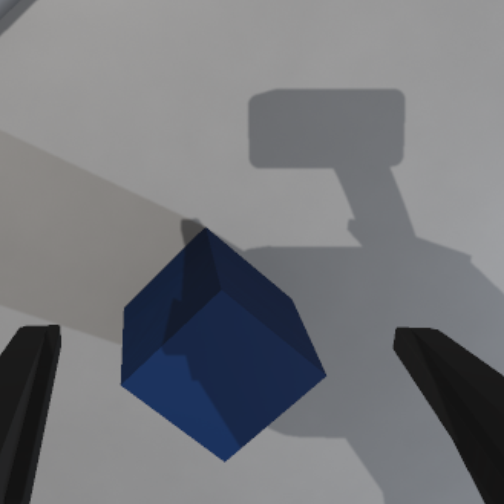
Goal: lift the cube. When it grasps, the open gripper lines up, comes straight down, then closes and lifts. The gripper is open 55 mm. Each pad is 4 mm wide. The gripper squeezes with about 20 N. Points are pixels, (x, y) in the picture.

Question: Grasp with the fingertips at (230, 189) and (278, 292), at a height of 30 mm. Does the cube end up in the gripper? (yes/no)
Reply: no
